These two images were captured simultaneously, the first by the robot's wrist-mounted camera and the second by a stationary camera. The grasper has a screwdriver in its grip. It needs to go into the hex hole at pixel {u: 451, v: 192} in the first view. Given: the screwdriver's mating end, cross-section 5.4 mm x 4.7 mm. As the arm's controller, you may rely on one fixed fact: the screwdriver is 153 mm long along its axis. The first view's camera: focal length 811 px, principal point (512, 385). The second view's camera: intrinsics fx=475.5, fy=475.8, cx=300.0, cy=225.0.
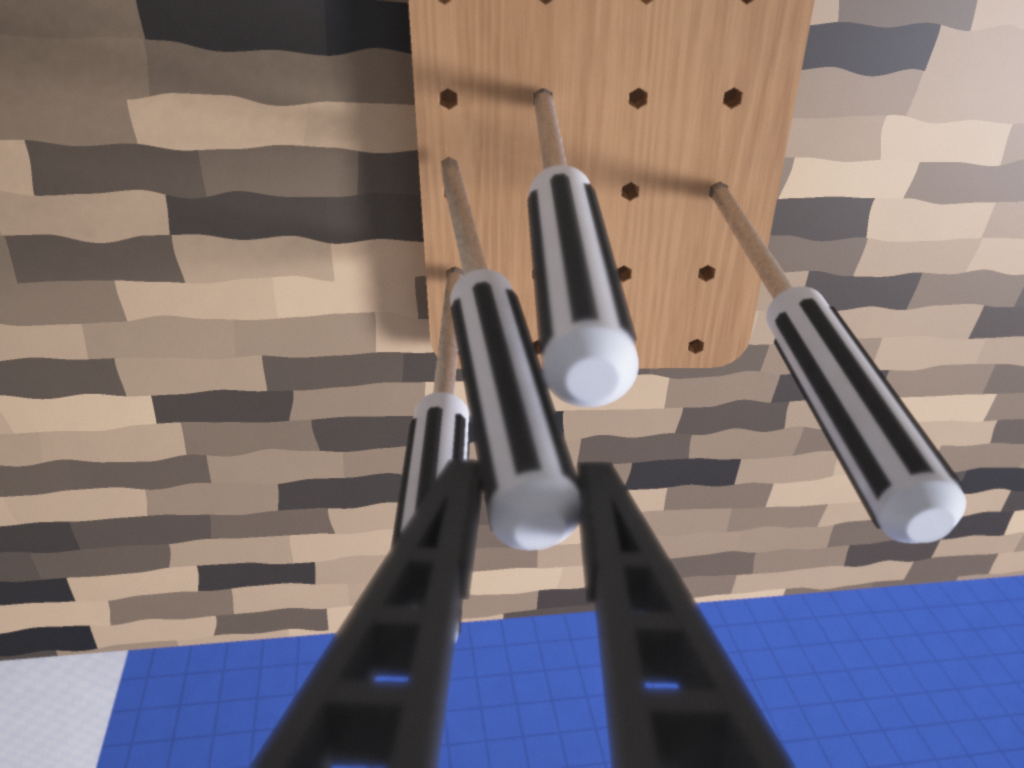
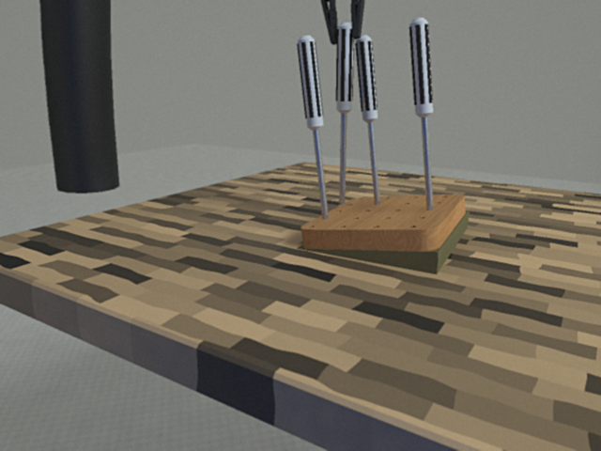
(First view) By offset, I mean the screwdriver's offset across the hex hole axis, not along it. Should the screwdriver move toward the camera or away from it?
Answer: away
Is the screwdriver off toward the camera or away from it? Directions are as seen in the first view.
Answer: toward
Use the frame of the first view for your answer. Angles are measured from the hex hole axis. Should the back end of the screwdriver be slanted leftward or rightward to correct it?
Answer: It should be slanted leftward.
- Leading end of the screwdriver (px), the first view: (448, 165)
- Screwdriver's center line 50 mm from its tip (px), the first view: (465, 233)
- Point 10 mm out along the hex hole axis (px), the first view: (450, 204)
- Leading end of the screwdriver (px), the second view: (342, 203)
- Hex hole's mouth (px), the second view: (338, 211)
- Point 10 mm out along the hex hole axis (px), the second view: (337, 200)
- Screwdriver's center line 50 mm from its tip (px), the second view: (343, 148)
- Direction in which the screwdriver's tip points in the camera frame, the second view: [0.00, 0.96, 0.28]
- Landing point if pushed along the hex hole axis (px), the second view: (342, 208)
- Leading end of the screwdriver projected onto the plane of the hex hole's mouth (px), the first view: (449, 159)
